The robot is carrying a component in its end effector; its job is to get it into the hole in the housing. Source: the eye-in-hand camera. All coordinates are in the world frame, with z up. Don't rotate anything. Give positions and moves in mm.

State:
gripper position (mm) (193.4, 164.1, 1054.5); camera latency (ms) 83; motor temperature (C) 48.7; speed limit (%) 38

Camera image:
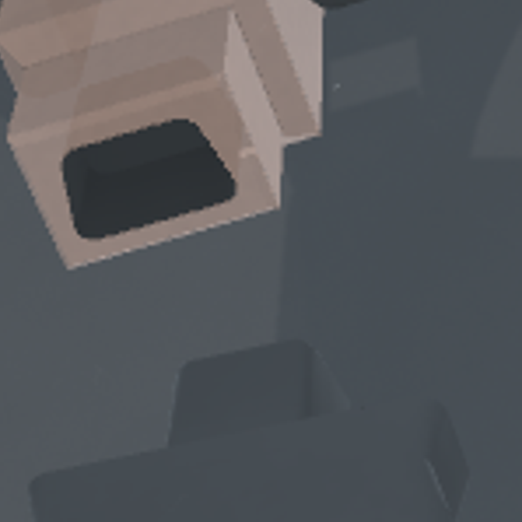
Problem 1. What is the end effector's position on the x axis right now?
193.4 mm
